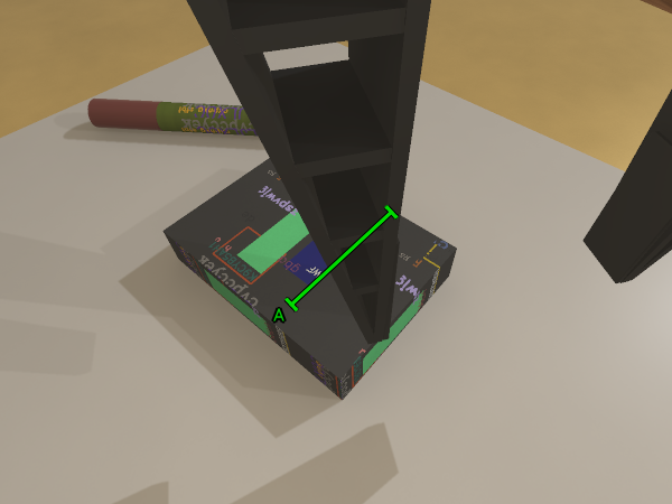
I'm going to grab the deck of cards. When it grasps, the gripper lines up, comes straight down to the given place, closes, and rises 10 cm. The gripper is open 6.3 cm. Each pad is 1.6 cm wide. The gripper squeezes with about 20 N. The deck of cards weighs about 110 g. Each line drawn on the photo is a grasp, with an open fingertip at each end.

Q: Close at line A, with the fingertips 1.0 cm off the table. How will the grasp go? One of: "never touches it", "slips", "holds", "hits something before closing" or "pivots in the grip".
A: hits something before closing
